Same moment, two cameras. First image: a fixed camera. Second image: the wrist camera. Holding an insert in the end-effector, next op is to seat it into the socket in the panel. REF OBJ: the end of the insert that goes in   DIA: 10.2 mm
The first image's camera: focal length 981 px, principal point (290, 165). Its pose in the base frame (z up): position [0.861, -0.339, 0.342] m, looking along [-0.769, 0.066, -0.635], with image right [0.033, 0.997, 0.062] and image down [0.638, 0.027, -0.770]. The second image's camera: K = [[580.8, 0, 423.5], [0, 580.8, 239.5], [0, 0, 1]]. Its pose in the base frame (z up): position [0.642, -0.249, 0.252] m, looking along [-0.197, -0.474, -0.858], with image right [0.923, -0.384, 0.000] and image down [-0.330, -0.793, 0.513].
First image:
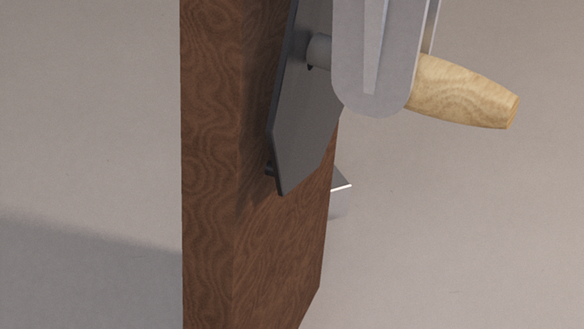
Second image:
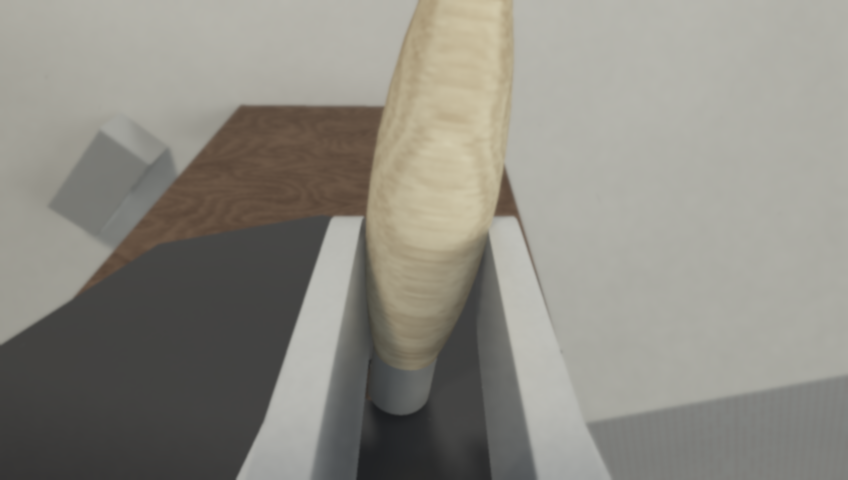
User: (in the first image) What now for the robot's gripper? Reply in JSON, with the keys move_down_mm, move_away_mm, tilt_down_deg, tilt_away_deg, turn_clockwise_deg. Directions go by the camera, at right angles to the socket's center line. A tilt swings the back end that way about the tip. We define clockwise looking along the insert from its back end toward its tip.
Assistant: {"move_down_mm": 1.6, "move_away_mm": 4.6, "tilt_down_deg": -3, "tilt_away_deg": 8, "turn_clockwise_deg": 0}
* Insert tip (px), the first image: (313, 48)
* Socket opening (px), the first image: (313, 53)
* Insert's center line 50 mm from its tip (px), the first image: (469, 99)
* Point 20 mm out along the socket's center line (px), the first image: (375, 70)
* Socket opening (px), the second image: (382, 378)
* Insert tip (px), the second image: (397, 391)
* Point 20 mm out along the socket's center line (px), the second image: (378, 283)
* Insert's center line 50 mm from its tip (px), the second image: (449, 103)
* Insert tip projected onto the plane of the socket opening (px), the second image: (398, 395)
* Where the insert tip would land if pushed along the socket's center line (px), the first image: (311, 47)
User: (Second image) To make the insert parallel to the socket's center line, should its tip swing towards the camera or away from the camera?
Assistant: Towards
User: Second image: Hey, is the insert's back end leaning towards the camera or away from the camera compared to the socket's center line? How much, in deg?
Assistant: Towards, 2 degrees
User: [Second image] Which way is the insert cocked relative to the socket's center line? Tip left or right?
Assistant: Left
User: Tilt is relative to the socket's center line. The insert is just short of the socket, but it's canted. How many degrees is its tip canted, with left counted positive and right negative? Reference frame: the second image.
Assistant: +8°
